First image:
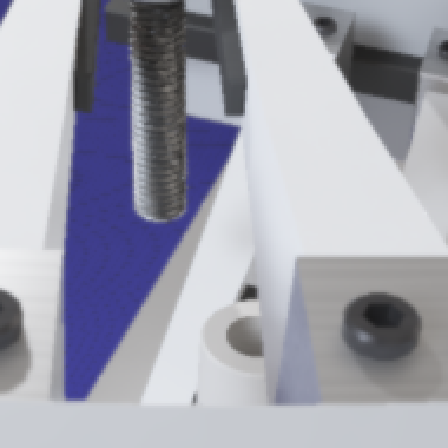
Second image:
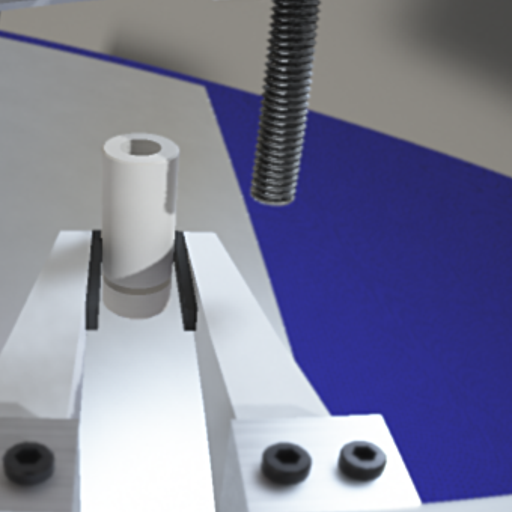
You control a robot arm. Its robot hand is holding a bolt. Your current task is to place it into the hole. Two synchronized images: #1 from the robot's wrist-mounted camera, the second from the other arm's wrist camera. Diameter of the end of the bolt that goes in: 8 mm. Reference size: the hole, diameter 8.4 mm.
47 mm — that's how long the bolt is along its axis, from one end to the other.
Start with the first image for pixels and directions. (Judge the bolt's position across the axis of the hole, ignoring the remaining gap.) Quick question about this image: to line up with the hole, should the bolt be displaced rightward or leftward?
It should be displaced rightward.
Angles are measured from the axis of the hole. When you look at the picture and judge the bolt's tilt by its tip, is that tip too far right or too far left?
The tip is too far right.
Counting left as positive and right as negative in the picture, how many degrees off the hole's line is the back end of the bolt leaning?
2°
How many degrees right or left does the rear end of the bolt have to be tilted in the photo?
2° right.
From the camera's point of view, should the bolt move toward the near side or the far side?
Toward the near side.
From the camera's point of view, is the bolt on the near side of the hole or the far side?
The far side.
